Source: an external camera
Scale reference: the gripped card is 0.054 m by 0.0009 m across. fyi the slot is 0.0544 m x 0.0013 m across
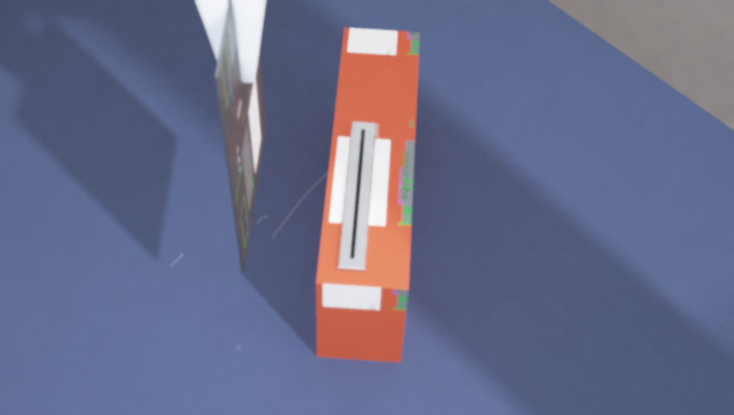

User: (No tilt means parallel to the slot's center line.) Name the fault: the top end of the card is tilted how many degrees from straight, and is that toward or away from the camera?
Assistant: 4 degrees toward the camera

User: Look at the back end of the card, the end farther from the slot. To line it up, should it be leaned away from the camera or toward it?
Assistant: Away

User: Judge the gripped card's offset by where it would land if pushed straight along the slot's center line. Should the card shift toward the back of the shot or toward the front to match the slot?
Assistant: Toward the back

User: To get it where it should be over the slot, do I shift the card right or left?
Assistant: right

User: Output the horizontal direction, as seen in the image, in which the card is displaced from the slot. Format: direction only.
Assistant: left
